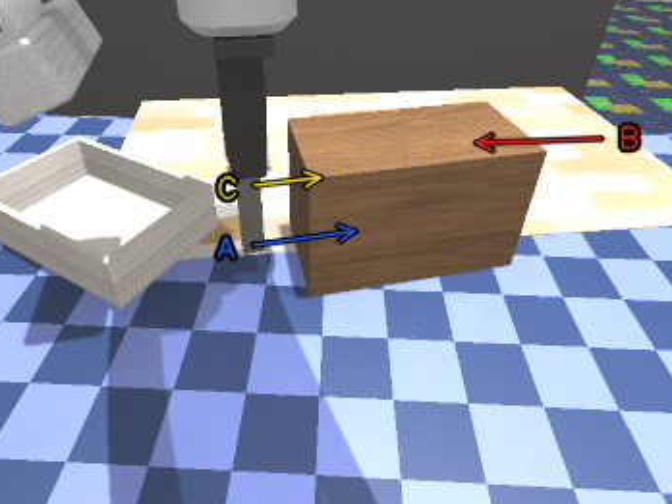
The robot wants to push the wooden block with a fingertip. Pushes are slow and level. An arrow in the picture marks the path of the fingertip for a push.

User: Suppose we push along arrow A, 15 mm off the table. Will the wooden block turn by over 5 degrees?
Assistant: No.
